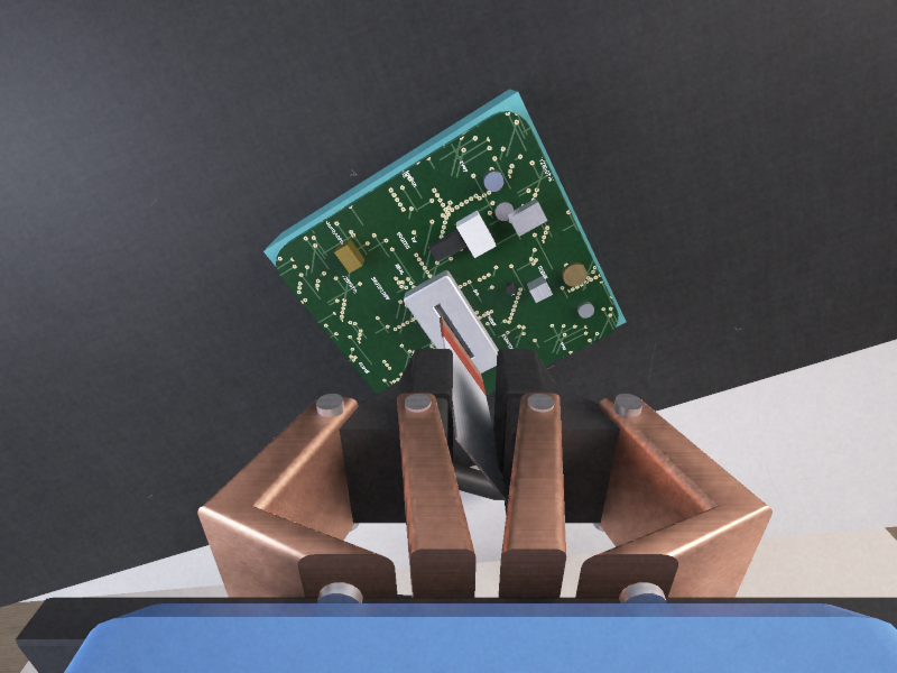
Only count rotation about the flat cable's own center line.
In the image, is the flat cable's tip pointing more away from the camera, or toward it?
Away

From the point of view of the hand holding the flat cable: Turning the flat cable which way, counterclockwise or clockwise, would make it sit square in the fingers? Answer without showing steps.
Clockwise
